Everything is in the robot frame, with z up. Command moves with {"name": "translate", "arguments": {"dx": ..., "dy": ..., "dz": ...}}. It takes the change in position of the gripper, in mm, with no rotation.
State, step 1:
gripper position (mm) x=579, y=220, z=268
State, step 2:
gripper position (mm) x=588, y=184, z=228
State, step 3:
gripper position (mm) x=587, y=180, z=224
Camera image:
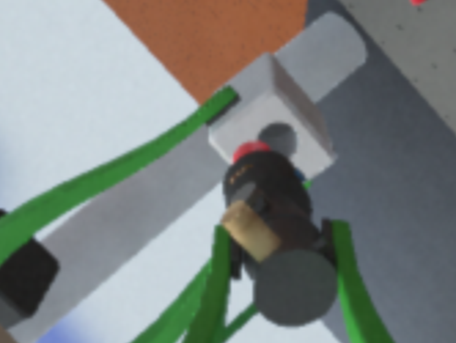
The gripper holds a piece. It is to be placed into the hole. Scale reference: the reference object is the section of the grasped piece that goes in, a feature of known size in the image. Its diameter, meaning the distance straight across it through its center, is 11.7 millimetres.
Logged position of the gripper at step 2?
x=588, y=184, z=228
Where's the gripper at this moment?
x=587, y=180, z=224
